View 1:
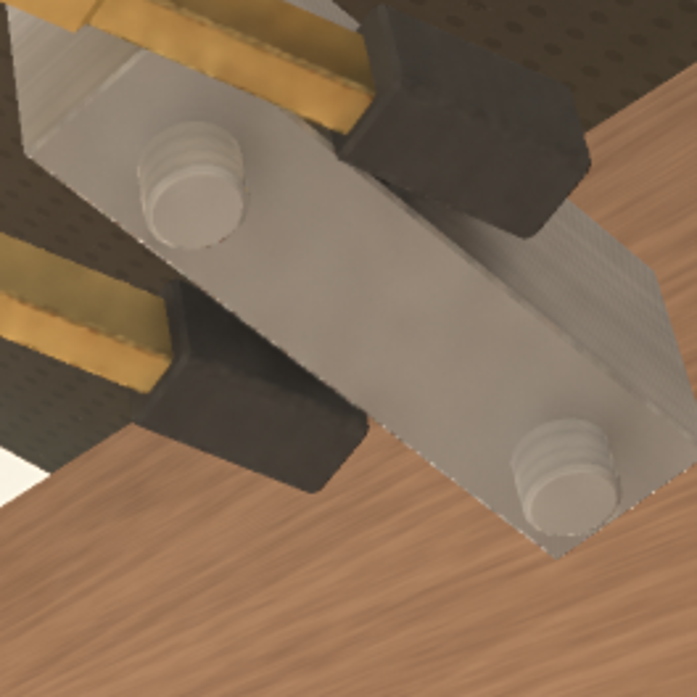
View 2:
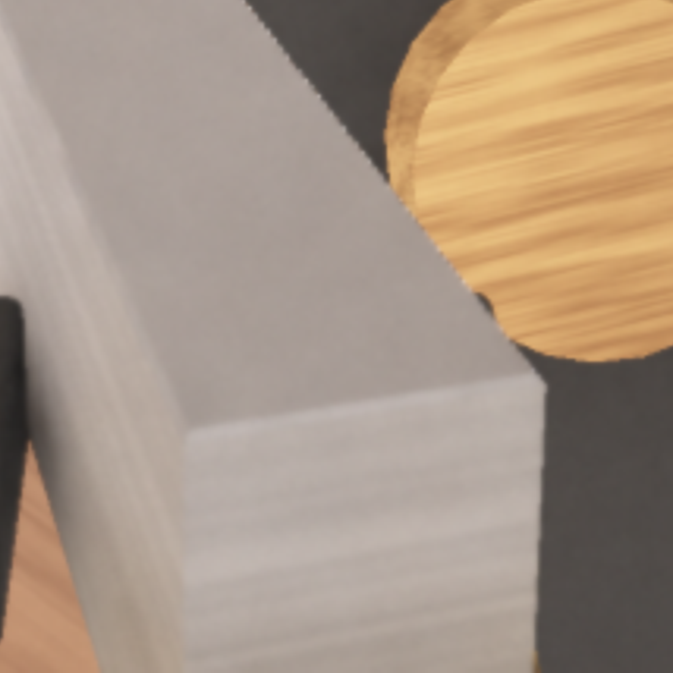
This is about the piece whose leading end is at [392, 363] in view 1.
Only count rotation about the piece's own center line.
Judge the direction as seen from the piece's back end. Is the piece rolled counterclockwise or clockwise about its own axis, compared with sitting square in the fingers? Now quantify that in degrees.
15° counterclockwise
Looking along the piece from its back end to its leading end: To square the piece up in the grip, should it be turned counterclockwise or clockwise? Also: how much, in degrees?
15° clockwise
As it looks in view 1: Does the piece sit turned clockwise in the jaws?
Yes
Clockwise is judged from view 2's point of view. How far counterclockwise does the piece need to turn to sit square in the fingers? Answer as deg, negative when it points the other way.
-15
